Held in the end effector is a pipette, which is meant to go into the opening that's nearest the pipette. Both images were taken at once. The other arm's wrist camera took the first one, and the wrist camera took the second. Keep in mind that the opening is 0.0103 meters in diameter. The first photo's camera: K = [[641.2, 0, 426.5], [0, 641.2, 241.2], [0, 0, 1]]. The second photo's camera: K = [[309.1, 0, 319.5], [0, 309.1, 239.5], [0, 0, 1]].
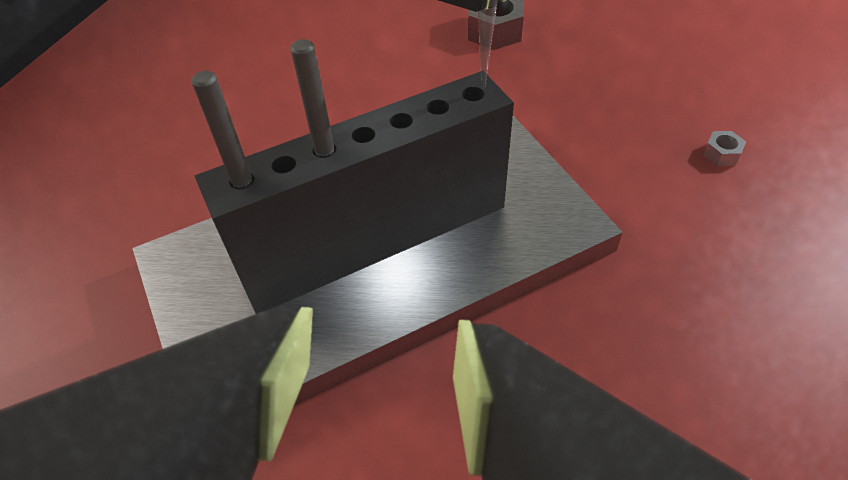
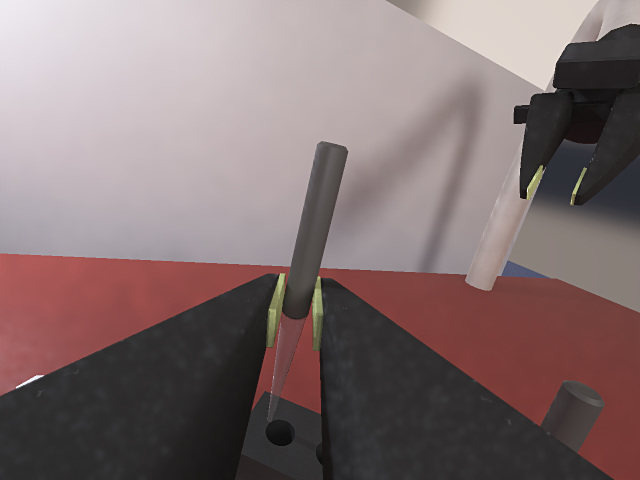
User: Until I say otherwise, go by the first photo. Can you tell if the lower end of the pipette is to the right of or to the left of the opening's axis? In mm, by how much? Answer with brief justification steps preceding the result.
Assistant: Tip at x=483, y=87, opening at x=473, y=93
Gap along the axis ≈ 2.1 mm
Pushed straight in, it lands at x=483, y=91
Its miss has a component of 9.9 px right
Scale that way ≈ 2.2 px/mm
Offset = 9.9 / 2.2 = 4.5 mm
Final answer: 4.5 mm right
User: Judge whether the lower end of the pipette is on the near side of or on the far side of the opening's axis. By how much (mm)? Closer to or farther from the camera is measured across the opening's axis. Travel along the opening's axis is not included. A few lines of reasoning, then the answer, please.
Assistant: The first photo: tip at x=483, y=87, opening at x=473, y=93
The second photo: tip at x=269, y=420, opening at x=280, y=432
Let g be the gap along the axis, d the offset away from the first photo's camera, and s the offset to the right in the first photo
s ≈ 4.5 mm
In the first photo it looks 2.8 mm out along the axis: 0.78 g + 0.63 d - 0.01 s = 2.8
In the second photo it looks 2.6 mm out along the axis: 0.68 g - 0.54 d + 0.5 s = 2.6
Solving: g = 2.1 mm, d = 2.0 mm
Final answer: 2.0 mm to the far side
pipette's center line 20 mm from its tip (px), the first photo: x=485, y=50
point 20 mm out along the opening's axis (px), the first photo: x=474, y=56
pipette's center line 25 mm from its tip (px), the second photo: x=283, y=359
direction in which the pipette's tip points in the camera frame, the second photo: [-0.22, 0.94, 0.26]
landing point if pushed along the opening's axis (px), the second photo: x=268, y=425
